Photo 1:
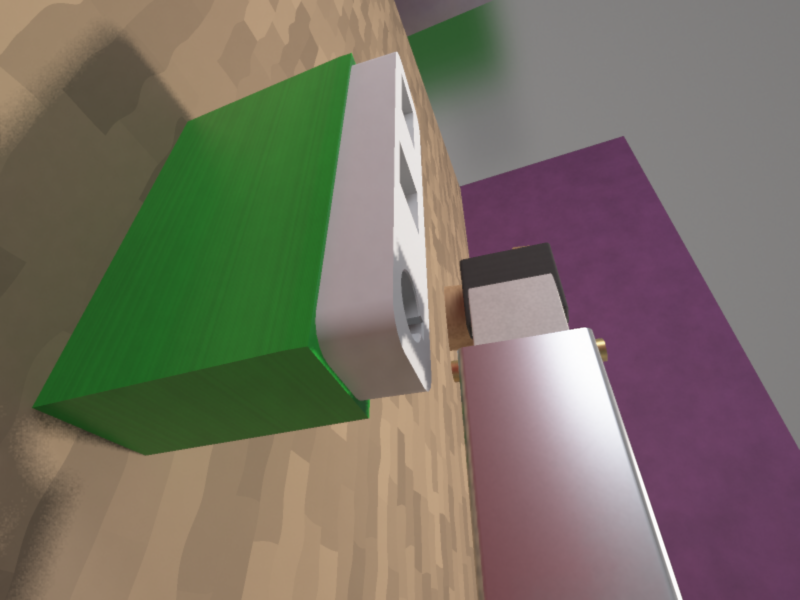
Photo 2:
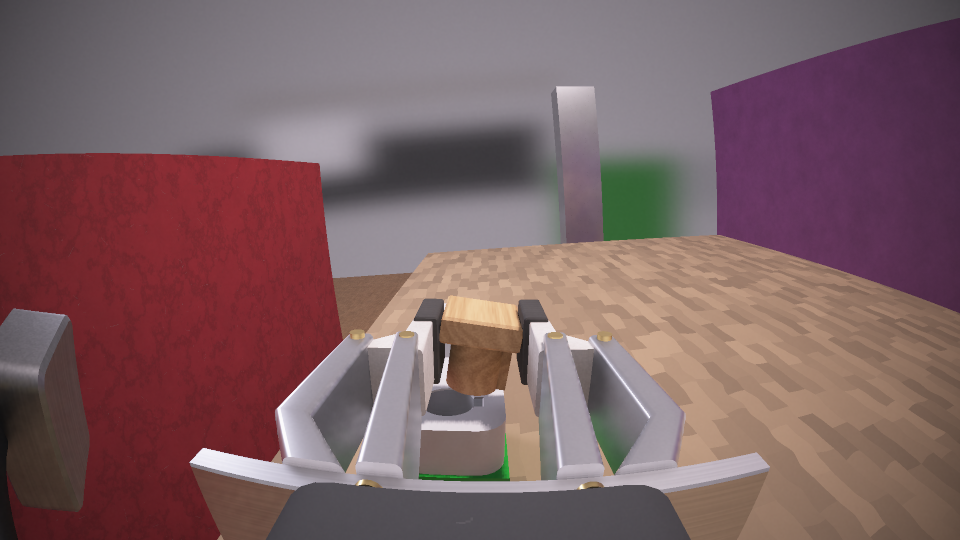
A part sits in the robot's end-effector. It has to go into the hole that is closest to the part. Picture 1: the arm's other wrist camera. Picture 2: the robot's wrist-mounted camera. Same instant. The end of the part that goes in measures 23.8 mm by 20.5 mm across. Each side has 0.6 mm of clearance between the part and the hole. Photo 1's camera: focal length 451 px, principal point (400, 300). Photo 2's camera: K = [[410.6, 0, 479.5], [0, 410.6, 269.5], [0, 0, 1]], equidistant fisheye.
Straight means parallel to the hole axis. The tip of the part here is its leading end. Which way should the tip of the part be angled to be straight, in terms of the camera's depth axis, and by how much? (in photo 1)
Away from the camera, 6°
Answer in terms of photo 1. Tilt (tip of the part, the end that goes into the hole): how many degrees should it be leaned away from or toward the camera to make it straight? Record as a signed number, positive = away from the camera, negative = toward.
6°
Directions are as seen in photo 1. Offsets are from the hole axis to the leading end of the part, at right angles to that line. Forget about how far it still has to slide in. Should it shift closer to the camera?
Yes
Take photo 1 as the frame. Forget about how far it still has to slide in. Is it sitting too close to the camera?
No
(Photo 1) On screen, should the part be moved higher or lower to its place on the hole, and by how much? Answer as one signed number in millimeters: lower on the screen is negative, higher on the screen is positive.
+6 mm
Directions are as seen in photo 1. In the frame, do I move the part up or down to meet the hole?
up
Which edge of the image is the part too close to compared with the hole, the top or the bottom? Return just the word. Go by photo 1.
bottom
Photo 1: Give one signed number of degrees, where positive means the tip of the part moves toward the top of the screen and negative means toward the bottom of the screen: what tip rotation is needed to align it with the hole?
-5
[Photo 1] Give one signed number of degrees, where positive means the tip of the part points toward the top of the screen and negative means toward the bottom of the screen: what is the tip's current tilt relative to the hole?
5
